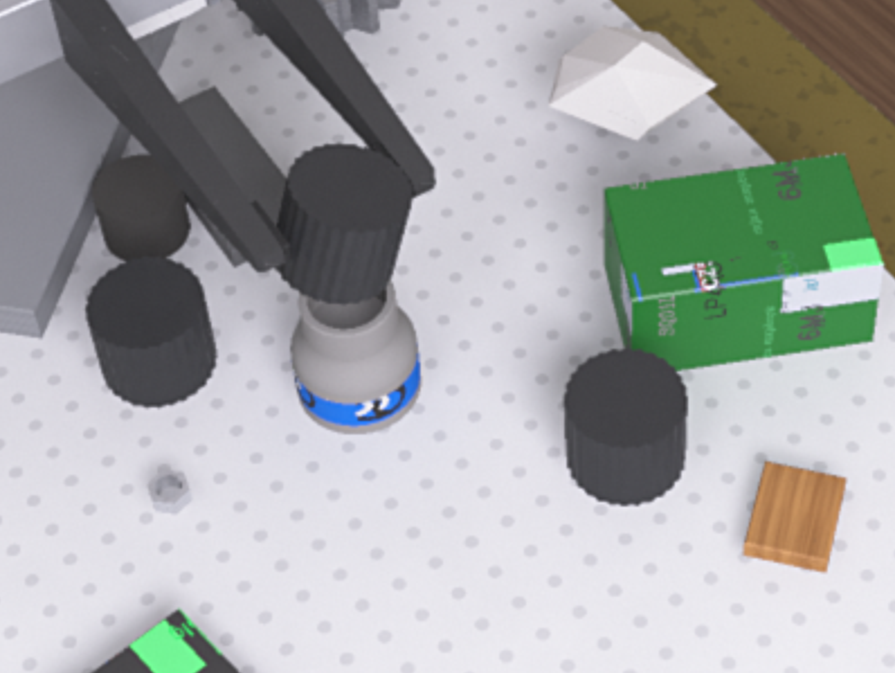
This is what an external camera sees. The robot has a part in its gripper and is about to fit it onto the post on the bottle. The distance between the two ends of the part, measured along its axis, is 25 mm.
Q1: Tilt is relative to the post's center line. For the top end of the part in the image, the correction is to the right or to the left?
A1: left
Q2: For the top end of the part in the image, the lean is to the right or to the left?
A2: right
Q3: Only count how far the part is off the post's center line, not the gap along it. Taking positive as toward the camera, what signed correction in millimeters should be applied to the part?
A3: +2.8 mm
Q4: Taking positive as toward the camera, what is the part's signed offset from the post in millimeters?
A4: -2.8 mm
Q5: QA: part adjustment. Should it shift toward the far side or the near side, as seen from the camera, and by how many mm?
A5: Near side, 2.8 mm
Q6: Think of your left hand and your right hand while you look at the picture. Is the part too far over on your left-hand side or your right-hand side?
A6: It's too far over on the left-hand side.
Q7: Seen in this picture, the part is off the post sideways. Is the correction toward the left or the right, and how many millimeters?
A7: Toward the right, 2.1 mm
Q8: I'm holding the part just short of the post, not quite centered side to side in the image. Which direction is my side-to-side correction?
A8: Rightward.
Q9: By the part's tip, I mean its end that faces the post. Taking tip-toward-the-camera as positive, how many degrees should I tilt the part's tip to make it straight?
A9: -3 degrees
